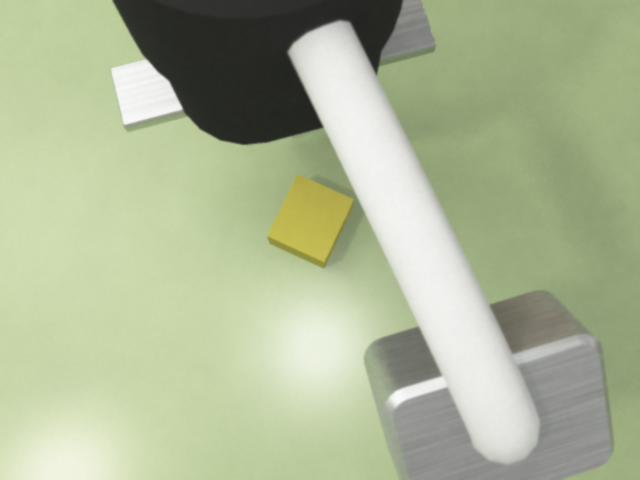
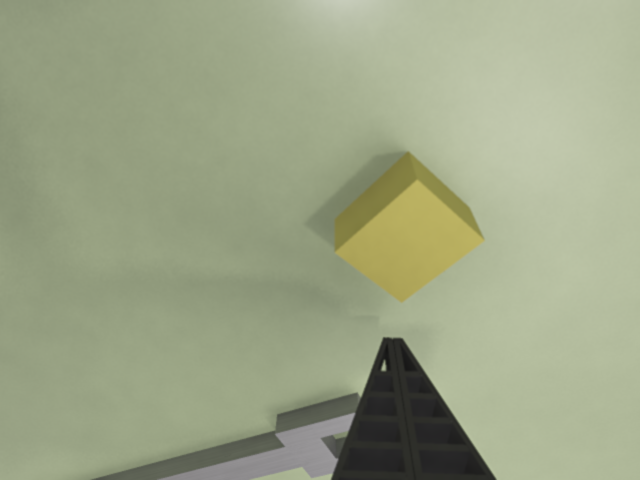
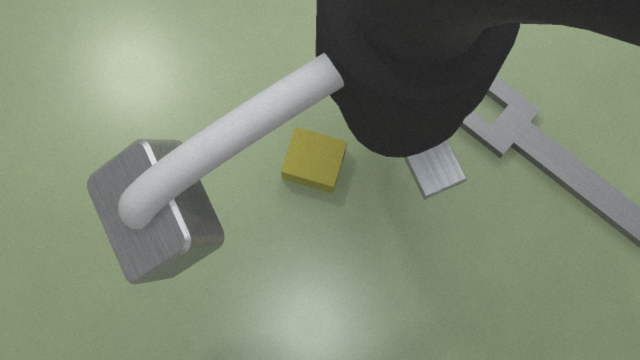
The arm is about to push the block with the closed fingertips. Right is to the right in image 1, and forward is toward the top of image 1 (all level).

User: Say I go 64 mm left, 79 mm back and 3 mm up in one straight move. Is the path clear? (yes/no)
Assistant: yes
